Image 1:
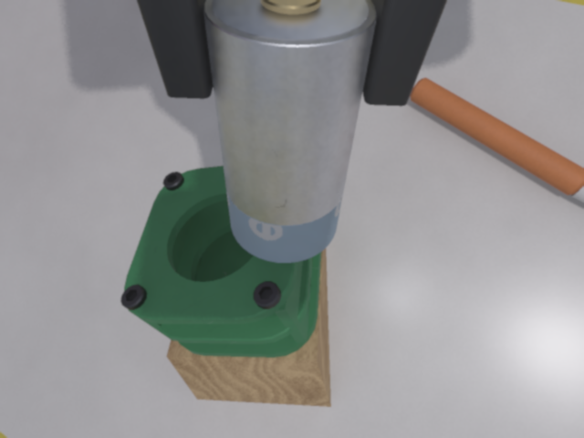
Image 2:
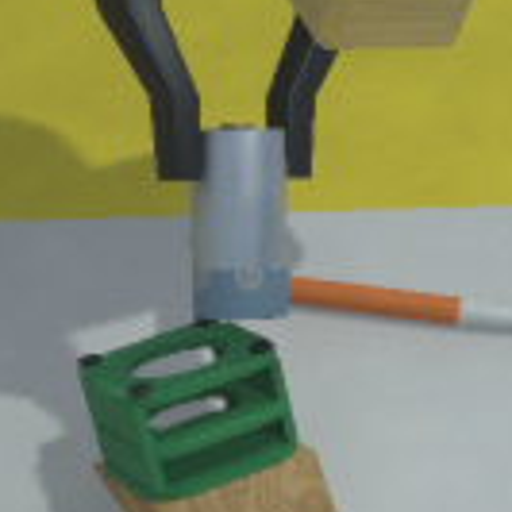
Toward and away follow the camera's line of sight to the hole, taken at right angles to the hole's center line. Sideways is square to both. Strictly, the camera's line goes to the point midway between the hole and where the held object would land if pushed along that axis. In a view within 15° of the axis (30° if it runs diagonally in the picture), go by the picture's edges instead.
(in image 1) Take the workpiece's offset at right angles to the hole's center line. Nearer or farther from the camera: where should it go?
farther
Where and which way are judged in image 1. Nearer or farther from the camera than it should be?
nearer
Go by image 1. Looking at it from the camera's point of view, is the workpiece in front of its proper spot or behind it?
front
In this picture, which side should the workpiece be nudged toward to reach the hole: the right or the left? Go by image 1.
It should be nudged toward the left.
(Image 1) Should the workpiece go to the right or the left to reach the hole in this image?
The left
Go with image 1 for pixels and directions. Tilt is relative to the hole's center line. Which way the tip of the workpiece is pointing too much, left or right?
It points too much to the left.
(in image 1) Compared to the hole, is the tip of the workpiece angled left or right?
Left.
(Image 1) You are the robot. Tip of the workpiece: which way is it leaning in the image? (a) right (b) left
b
